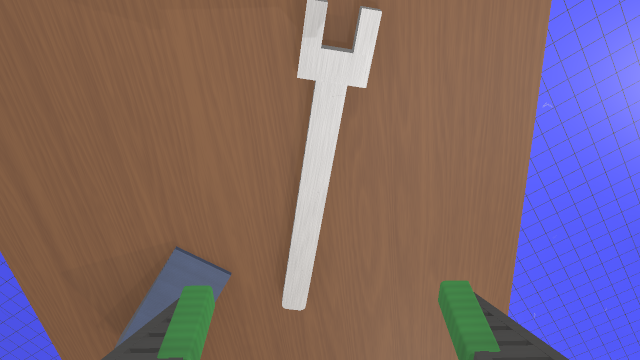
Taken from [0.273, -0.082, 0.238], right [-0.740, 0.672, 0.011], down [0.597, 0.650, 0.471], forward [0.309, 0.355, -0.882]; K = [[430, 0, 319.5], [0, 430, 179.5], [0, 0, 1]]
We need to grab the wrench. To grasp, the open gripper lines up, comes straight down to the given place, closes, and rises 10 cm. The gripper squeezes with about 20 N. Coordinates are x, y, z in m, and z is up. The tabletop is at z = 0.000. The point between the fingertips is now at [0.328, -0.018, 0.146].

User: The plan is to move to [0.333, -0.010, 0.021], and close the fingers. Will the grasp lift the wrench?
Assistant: No.

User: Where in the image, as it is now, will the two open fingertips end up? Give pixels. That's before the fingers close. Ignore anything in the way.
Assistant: [265, 146] and [380, 143]
